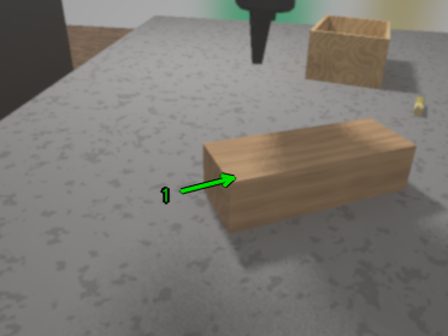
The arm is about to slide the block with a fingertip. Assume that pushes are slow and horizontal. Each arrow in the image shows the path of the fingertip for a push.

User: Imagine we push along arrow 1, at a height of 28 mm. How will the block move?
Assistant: It slides along with almost no turn.
